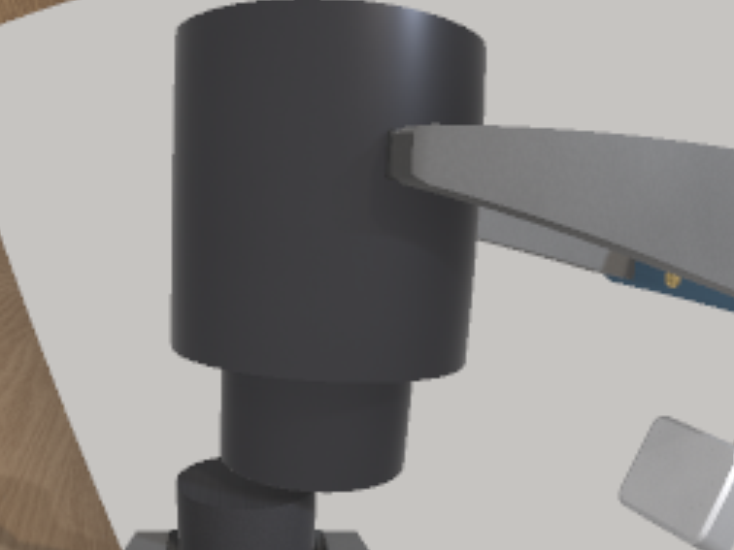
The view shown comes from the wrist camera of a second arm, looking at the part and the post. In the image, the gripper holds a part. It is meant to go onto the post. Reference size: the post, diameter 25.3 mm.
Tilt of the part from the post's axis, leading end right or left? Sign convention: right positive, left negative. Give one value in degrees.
-1
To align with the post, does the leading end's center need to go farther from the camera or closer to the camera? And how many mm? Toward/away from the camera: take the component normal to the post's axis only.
4.4 mm closer
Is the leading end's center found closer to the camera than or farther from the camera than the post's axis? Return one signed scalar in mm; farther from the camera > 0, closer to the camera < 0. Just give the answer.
4.4
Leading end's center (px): (312, 457)
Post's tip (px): (246, 479)
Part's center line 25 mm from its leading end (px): (319, 321)
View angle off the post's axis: 67°
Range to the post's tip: 12.7 cm
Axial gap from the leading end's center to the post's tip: 2.9 mm
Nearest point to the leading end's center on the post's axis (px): (246, 464)
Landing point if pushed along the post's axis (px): (311, 472)
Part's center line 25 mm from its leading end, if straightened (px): (316, 322)
